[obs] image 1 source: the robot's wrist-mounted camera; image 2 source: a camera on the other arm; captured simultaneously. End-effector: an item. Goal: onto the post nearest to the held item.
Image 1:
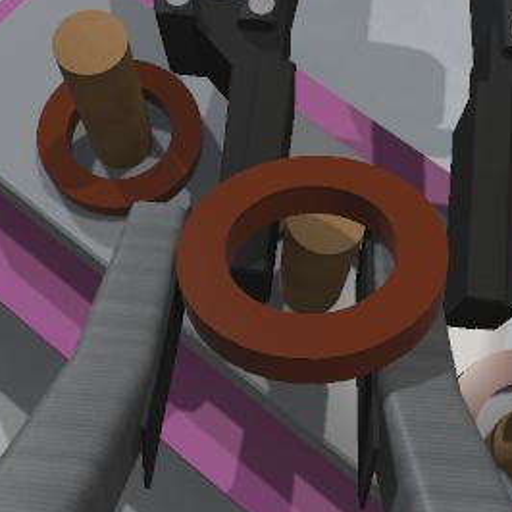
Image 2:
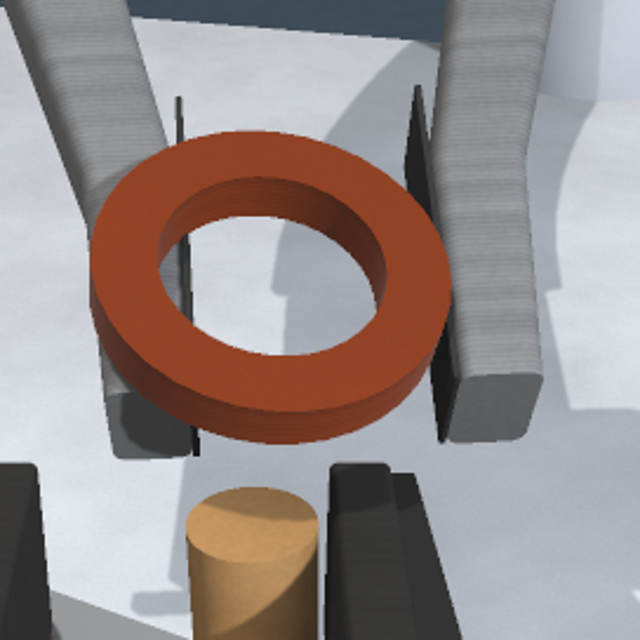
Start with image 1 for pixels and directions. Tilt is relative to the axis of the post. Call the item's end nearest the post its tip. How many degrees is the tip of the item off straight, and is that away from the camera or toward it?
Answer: 23°, toward the camera

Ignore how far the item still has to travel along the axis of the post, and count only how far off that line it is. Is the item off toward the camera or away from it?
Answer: toward

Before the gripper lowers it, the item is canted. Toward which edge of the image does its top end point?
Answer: Left

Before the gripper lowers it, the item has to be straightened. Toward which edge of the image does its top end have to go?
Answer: Right
